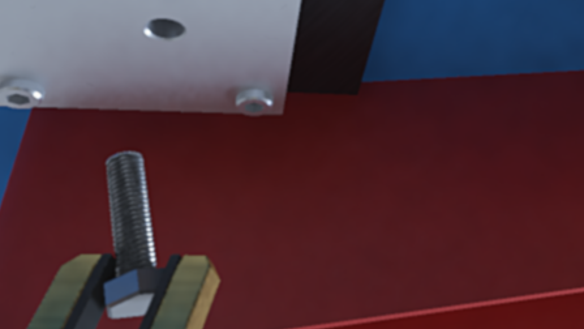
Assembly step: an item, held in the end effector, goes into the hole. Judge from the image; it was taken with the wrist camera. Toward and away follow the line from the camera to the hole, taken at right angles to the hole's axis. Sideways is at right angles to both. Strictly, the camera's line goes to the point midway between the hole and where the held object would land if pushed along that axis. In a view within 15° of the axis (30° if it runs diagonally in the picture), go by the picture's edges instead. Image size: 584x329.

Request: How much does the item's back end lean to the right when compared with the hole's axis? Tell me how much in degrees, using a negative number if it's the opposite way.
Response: 14

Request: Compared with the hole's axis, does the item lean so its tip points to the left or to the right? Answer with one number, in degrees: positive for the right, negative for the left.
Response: -14

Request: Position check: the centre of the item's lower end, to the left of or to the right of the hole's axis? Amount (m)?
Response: Left, 0.002 m

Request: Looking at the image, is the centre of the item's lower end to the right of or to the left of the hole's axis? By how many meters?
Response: Left, 0.002 m

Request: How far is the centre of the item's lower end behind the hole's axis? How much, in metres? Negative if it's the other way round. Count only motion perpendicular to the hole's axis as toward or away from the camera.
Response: 0.008

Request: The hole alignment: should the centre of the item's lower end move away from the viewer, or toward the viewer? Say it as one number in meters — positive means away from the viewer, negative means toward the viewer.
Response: -0.008
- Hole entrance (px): (165,30)
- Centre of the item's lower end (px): (124,159)
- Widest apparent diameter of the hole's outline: 38 px
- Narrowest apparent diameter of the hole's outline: 20 px
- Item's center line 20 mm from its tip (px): (137,279)
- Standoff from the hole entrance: 0.021 m
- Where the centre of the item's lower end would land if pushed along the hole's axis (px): (147,53)
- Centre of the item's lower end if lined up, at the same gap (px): (144,136)
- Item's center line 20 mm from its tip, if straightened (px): (96,287)
